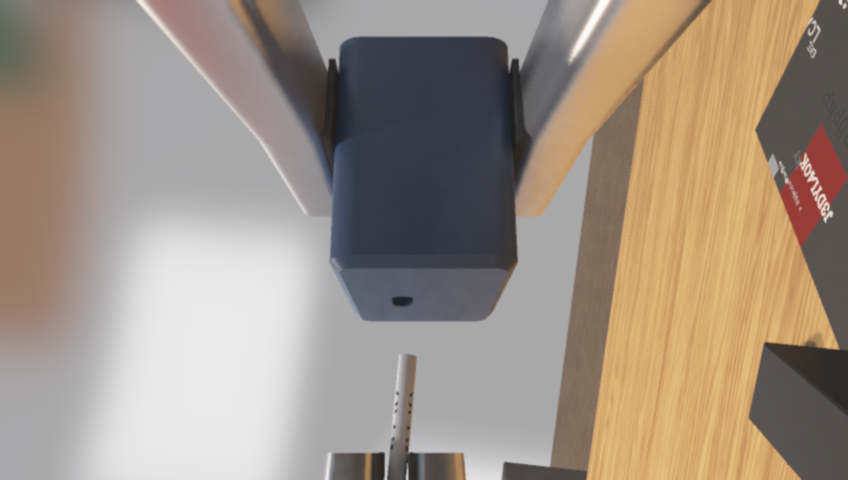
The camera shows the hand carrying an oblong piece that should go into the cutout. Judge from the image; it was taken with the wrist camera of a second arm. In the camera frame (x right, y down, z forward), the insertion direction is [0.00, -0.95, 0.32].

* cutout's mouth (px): (402, 301)
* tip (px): (407, 359)
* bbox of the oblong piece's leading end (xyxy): [399, 353, 416, 364]
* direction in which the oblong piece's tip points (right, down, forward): [0.08, -0.90, 0.42]
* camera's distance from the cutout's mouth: 10.3 cm
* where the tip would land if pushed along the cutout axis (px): (408, 315)

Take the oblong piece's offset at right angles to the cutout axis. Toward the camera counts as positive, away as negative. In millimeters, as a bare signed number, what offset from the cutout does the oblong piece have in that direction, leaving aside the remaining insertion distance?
-11

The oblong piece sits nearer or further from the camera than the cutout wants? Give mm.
Further, 11 mm.

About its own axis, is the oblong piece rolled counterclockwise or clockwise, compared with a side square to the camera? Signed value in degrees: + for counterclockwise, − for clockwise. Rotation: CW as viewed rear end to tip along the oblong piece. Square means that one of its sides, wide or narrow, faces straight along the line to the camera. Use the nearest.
1

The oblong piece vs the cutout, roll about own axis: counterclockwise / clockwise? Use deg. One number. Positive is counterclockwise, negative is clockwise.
-1

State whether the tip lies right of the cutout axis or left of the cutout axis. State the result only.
right

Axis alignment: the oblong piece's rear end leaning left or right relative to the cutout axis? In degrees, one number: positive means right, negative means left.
-5

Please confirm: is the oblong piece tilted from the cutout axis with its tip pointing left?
no

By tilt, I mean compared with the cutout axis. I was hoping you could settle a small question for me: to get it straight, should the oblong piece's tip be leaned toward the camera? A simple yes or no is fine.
Yes

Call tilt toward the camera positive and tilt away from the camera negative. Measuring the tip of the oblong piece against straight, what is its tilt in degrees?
-7°
